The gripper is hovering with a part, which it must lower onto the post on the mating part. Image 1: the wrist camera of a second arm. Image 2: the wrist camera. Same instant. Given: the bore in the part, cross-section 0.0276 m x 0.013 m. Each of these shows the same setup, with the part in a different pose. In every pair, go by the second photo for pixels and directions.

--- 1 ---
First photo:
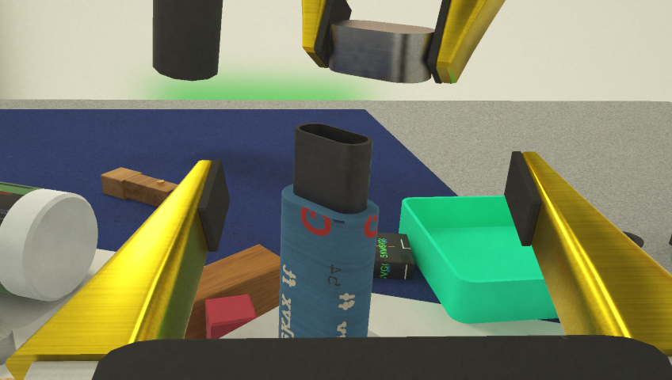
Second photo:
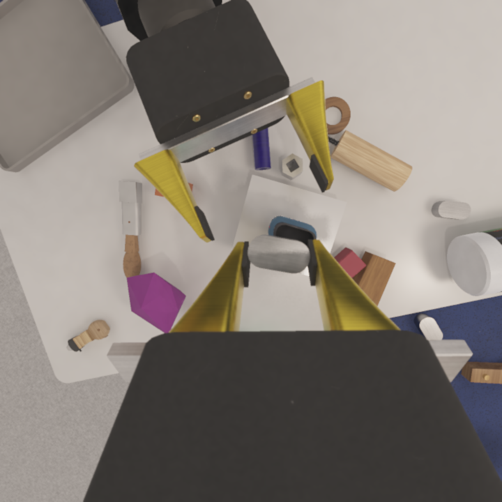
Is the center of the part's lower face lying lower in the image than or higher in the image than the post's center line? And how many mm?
lower, 7 mm
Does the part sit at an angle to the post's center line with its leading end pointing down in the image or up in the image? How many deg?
down, 2°
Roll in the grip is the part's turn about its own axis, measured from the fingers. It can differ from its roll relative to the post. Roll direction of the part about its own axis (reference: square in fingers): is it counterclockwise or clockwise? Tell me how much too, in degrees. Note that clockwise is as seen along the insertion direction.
clockwise, 11°
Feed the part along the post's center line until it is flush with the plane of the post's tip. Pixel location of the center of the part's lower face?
[277, 248]
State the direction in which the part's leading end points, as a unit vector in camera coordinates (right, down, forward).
[0.04, -0.11, 0.99]

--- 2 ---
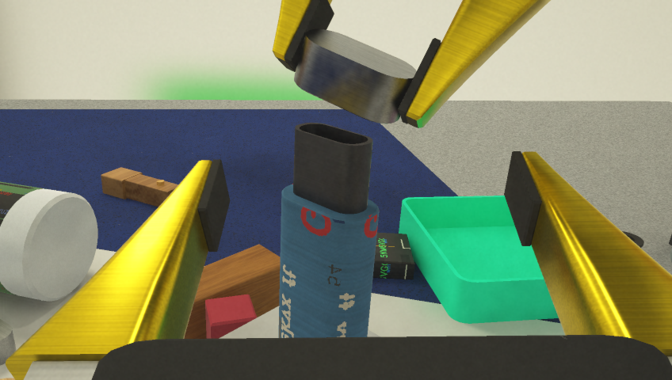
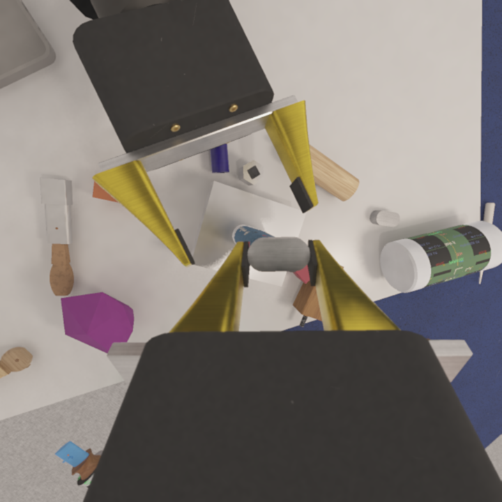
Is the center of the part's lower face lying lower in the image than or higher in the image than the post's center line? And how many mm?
higher, 8 mm
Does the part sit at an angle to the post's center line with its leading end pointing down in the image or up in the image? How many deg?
down, 4°
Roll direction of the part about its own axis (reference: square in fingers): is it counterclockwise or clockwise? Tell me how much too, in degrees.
0°
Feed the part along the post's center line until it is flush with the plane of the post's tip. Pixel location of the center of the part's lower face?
[271, 247]
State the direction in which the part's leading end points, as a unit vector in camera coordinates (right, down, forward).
[0.05, -0.14, 0.99]

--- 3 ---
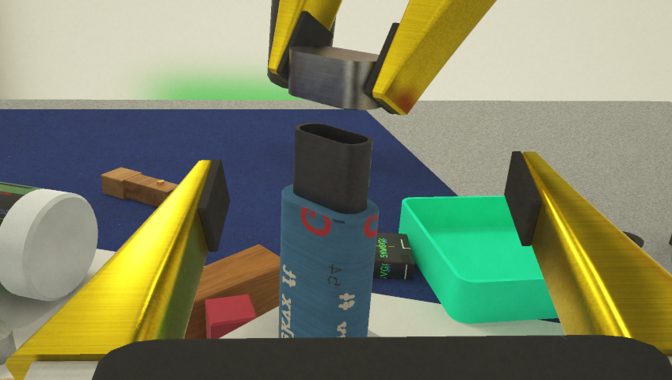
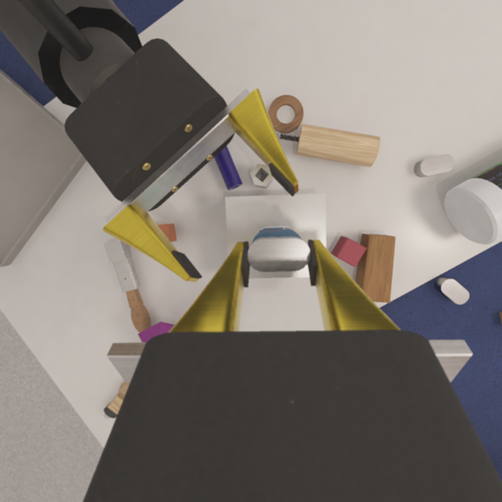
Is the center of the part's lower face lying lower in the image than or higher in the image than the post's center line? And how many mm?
0 mm
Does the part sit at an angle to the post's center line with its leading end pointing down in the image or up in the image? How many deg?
0°
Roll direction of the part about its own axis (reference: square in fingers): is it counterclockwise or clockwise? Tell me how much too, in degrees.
0°
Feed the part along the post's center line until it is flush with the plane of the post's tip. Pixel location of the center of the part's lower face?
[277, 249]
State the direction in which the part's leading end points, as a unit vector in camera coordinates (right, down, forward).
[0.04, -0.14, 0.99]

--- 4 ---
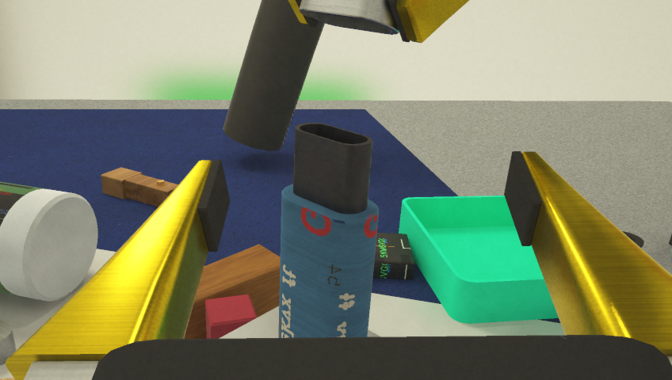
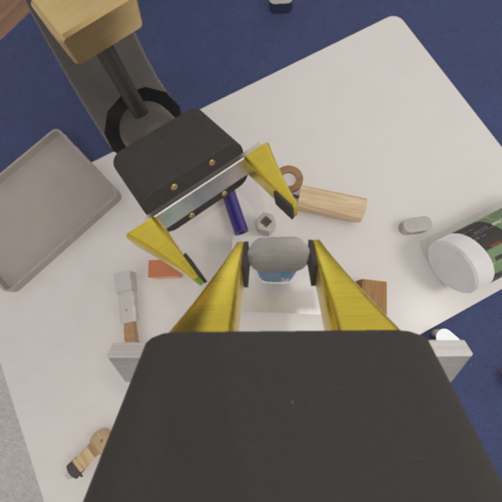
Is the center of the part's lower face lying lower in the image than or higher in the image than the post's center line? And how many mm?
lower, 3 mm
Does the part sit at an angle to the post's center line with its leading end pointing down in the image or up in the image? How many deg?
up, 19°
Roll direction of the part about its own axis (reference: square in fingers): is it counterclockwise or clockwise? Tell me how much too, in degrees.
0°
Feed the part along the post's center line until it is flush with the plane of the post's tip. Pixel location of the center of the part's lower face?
[277, 261]
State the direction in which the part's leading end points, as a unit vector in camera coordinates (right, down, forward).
[0.05, -0.14, 0.99]

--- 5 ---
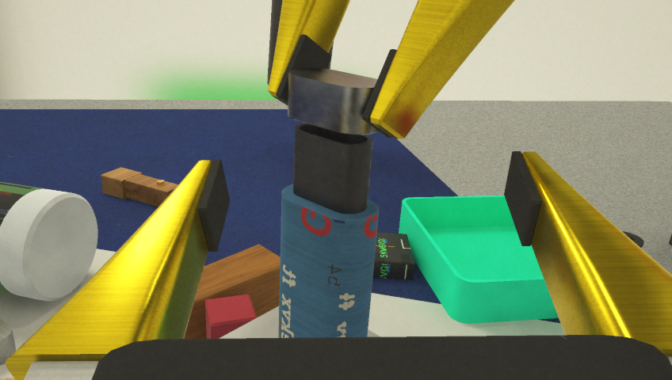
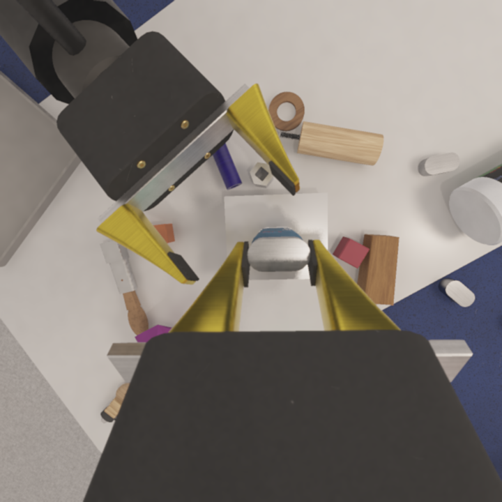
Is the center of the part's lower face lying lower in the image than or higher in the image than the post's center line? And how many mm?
0 mm
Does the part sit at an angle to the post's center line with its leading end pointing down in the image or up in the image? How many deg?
0°
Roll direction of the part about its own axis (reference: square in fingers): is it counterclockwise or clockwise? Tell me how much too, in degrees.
0°
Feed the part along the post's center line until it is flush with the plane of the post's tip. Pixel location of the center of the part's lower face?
[278, 251]
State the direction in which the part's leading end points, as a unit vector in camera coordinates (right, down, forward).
[0.05, -0.14, 0.99]

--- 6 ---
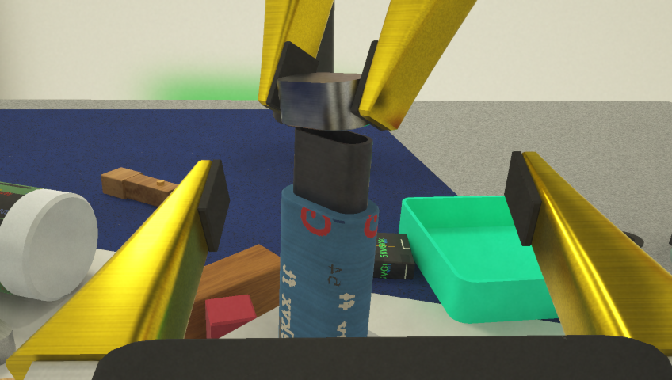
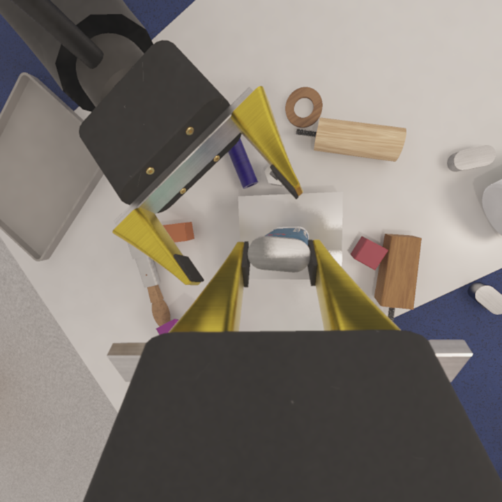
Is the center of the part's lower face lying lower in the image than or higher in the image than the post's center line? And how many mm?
higher, 3 mm
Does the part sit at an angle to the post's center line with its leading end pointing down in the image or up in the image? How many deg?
down, 3°
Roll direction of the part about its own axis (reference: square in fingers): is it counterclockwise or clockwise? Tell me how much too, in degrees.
clockwise, 7°
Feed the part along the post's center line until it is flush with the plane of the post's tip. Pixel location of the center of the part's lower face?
[278, 251]
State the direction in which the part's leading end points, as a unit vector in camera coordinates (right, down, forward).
[0.02, -0.12, 0.99]
